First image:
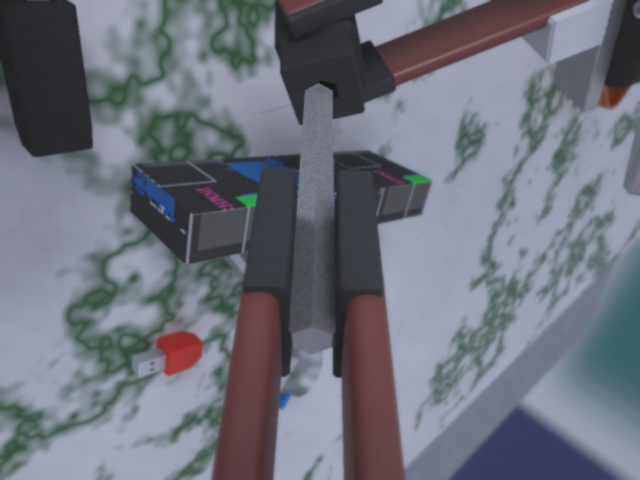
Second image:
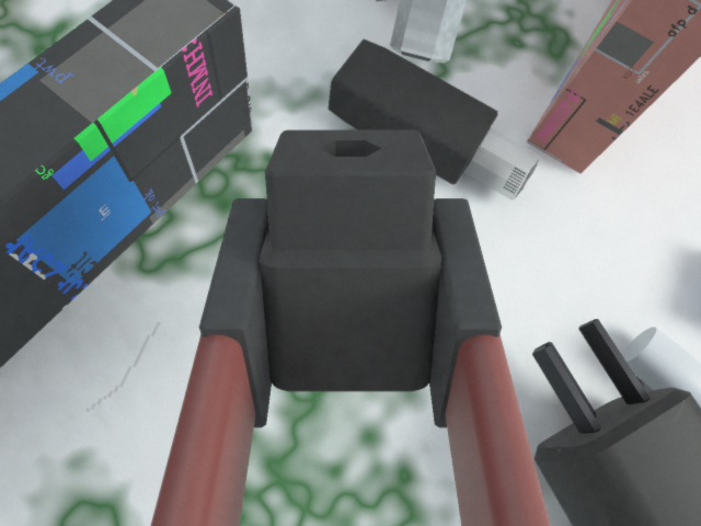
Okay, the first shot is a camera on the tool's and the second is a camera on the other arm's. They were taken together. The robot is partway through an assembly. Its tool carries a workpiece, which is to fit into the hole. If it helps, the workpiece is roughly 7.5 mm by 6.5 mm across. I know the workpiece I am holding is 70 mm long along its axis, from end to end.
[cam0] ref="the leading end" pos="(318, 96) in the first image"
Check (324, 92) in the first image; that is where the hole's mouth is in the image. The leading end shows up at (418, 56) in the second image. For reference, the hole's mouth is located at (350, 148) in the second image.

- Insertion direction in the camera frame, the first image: [-0.04, -0.82, 0.57]
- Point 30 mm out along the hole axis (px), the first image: (330, 176)
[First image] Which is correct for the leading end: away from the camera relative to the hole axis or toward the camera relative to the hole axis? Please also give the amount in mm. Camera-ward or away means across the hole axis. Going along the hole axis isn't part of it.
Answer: Toward, 8.1 mm
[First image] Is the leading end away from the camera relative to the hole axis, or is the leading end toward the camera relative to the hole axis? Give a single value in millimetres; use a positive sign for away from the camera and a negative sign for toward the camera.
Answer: -8.1
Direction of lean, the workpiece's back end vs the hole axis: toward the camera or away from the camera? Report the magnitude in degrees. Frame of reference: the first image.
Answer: Toward, 12°
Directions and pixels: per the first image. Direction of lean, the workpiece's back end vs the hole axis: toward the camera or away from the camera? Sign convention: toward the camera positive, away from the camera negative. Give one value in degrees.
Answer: 12
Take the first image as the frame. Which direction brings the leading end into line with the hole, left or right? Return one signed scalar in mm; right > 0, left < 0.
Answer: 1.5
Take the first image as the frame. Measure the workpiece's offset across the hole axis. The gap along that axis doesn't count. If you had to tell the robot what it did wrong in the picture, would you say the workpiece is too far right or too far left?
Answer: I'd say it's too far left.
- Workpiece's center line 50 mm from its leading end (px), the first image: (314, 240)
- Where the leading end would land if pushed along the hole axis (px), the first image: (316, 67)
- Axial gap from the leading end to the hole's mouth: 11.4 mm
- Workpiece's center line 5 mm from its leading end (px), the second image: (429, 11)
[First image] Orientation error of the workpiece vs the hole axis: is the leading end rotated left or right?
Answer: Right
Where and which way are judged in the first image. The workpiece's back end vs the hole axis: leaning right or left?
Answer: Left
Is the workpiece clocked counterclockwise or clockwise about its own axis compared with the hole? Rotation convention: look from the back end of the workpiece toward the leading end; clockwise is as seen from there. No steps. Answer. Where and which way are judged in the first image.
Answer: Clockwise
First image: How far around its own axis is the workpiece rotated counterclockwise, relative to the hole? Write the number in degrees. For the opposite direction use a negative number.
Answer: -14
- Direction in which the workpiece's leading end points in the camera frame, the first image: [0.01, -0.69, 0.72]
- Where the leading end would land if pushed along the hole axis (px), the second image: (413, 148)
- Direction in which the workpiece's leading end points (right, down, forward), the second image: [-0.21, 0.86, 0.46]
